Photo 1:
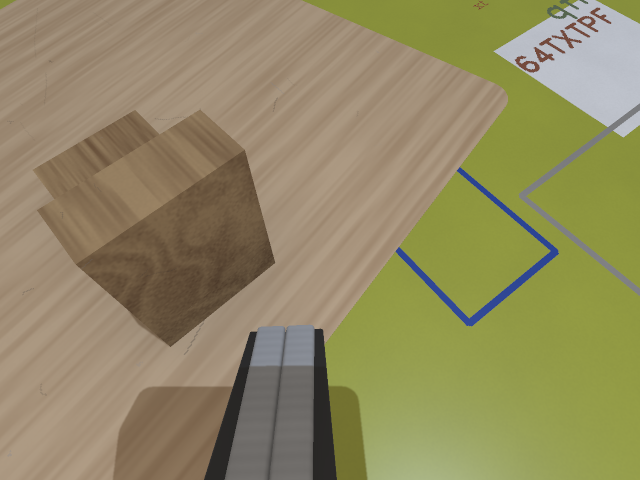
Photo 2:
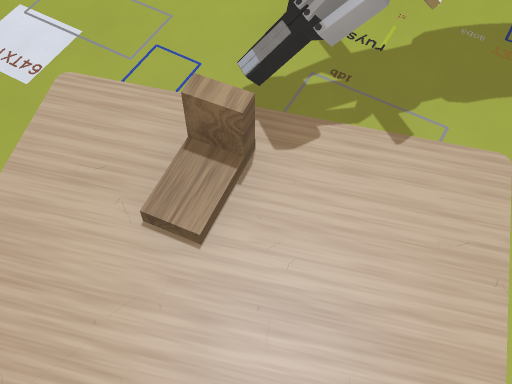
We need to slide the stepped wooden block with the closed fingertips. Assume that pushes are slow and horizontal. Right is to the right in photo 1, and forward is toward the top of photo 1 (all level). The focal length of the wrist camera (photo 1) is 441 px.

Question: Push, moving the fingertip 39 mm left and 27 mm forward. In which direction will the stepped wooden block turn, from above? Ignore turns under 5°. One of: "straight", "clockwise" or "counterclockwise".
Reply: clockwise

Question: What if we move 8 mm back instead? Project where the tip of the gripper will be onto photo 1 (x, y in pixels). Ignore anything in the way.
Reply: [289, 393]

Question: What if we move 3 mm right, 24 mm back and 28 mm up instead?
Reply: [283, 463]

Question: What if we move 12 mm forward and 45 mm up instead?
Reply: [264, 209]
